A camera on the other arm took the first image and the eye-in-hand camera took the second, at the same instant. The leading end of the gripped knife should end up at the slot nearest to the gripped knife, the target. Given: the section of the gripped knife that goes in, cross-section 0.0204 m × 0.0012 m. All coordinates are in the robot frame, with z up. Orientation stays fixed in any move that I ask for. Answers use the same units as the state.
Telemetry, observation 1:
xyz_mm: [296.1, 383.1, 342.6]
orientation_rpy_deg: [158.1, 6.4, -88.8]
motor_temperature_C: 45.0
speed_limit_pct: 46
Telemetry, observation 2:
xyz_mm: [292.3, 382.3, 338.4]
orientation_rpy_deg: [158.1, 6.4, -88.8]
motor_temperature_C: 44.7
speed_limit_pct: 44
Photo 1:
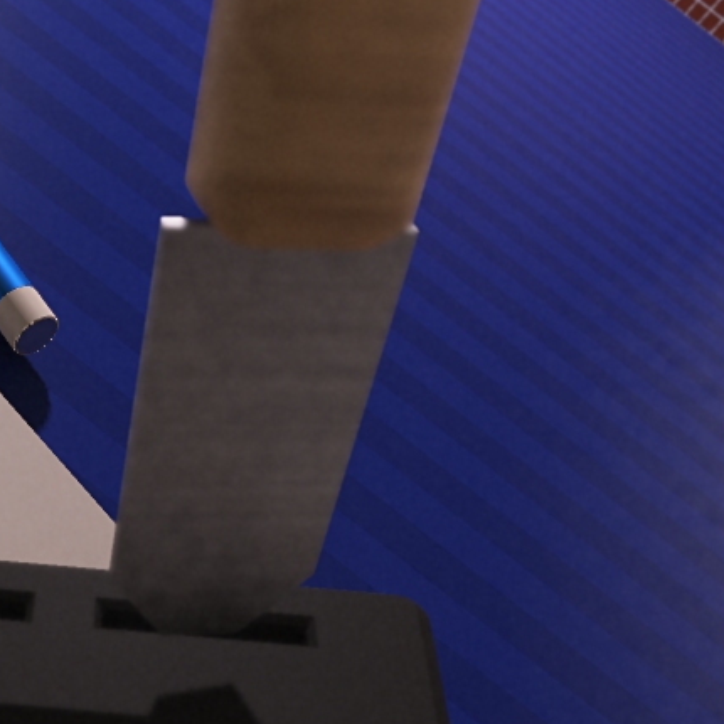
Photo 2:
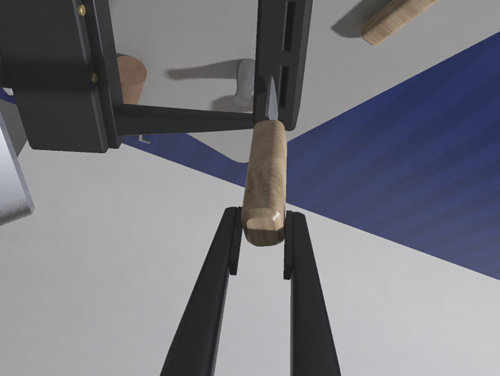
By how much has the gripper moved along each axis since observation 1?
[-3.8, -0.8, -4.2]

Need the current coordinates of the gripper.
[292.3, 382.3, 338.4]

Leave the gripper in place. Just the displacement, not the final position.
[0.0, 0.0, 0.0]
